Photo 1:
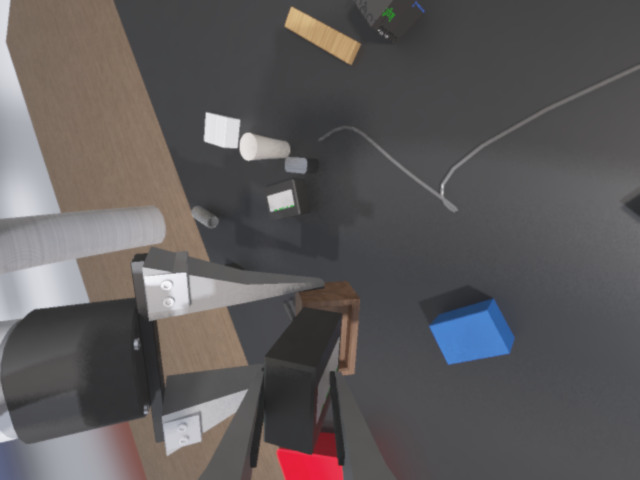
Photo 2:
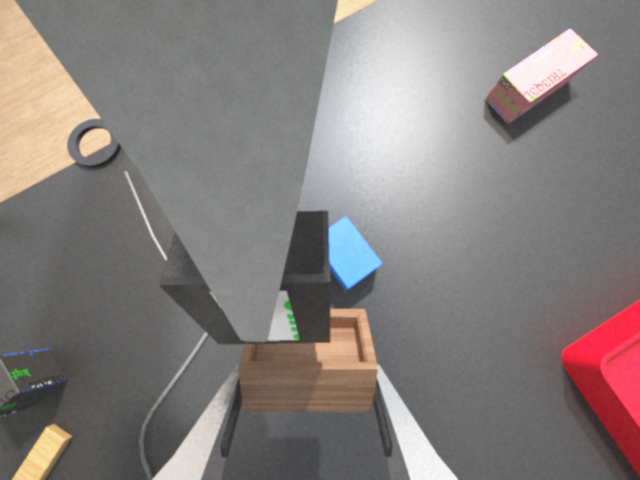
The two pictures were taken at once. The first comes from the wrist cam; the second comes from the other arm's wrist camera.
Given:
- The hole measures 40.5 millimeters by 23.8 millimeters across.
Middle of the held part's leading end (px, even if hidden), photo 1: (321, 342)
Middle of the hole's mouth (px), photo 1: (329, 340)
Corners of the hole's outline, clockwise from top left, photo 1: (309, 309), (352, 305), (348, 369), (307, 373)
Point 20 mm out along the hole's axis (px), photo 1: (339, 364)
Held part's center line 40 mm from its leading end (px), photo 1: (292, 398)
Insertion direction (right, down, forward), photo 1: [-0.21, -0.28, 0.94]
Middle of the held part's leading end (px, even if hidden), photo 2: (276, 316)
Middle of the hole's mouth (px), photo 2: (309, 335)
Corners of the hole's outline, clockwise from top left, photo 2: (261, 314), (357, 315), (365, 360), (251, 359)
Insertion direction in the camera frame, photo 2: [-0.03, 0.88, 0.47]
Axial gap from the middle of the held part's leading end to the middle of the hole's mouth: 17.1 mm
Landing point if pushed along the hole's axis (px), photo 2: (278, 352)
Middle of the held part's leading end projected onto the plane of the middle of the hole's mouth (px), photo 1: (314, 324)
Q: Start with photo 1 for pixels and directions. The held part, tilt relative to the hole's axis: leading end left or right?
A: Right
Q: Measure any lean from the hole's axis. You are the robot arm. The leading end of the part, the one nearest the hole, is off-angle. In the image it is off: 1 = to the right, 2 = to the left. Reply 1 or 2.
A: 1
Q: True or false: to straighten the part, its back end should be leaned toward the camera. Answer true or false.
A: false
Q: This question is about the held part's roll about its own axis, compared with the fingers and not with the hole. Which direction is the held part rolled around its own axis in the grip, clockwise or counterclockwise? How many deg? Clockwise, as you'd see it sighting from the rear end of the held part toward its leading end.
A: Clockwise, 1°
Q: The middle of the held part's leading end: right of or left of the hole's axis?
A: Left
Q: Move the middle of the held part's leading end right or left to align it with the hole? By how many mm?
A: Right, 4.3 mm
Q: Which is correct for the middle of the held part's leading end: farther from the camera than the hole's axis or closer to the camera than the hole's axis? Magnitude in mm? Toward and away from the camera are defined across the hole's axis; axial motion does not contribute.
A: Closer, 13.4 mm
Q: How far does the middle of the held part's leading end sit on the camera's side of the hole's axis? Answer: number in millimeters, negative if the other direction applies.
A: +13.4
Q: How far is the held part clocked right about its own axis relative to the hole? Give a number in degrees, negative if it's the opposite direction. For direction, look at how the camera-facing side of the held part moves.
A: +1
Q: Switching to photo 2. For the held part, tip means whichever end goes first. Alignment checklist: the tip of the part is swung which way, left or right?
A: right
